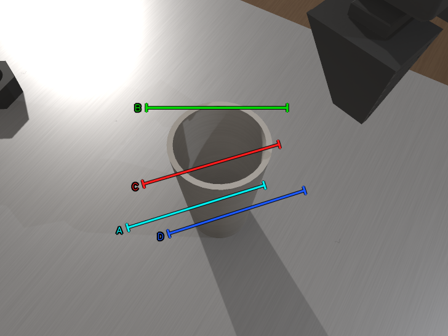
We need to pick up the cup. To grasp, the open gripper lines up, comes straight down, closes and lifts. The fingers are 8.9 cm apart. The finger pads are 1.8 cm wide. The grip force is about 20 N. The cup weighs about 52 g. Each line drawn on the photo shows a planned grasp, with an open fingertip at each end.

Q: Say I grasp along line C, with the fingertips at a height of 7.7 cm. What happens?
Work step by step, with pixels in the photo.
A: Open fingertips: [143, 184] and [279, 144]
Way in: clear.
The fingers overlap it by 2.0 cm from their tips.
Width at the pads: 6.0 cm
Once gripped, the pads press on it about 5° from head-on.
Weight: about 52 g
Center of mass: [219, 183], 0.2 cm horizontally from the middle of where it's gripped
The pads can hold that.
Answer: It's held firmly, and lifts cleanly.
